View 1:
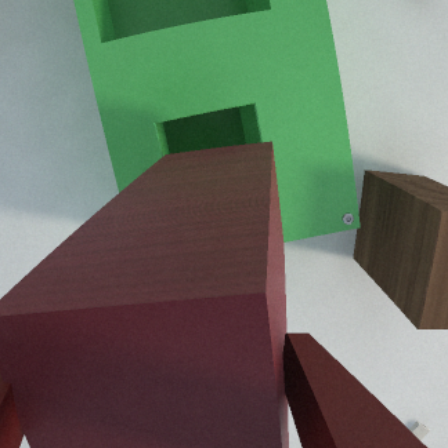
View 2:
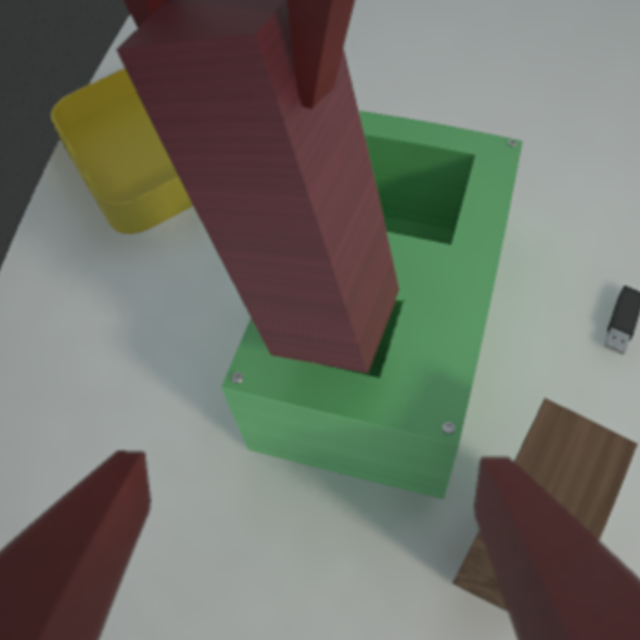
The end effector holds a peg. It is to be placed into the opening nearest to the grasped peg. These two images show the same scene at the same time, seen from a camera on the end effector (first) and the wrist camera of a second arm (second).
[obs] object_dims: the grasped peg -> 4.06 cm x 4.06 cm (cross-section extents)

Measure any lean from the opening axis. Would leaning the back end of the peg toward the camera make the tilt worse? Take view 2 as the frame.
No

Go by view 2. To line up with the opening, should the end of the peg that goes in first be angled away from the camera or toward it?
away

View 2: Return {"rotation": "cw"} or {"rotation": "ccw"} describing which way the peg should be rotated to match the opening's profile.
{"rotation": "ccw"}

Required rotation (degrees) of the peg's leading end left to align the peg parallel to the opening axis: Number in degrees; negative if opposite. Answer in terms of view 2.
9

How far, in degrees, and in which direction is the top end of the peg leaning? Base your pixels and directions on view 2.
9° to the left

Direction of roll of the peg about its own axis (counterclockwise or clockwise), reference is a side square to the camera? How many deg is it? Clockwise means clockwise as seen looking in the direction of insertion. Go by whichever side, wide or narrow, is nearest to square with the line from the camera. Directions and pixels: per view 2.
clockwise, 36 deg

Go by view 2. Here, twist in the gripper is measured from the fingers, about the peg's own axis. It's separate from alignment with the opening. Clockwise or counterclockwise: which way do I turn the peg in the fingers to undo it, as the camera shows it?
clockwise

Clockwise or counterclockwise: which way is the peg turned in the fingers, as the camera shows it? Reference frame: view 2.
counterclockwise

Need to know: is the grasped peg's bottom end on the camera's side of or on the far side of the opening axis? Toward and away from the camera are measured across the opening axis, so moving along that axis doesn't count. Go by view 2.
camera's side

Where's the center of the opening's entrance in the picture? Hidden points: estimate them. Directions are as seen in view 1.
(214, 160)

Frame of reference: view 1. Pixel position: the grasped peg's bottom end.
(225, 199)

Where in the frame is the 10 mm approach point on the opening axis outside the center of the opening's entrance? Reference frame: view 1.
(216, 164)

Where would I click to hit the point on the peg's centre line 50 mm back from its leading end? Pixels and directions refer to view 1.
(210, 240)

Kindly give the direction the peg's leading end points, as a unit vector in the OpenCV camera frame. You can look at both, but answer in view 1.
[0.11, -0.43, 0.90]

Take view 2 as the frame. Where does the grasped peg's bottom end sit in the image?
(335, 321)

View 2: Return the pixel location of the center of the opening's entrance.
(345, 327)

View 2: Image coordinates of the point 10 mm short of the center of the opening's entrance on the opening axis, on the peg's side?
(344, 313)

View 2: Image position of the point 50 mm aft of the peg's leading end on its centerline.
(303, 233)

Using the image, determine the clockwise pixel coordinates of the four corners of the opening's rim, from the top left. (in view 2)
(315, 281), (403, 300), (379, 377), (285, 355)

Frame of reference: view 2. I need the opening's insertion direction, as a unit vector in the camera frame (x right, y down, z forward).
[0.00, 0.44, 0.90]

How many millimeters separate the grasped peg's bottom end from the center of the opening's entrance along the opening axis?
21.2 mm

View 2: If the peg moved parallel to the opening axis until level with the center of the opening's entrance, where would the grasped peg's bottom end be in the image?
(338, 350)

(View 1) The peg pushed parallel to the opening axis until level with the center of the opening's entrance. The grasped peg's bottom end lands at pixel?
(221, 188)

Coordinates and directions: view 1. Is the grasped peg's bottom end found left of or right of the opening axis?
right
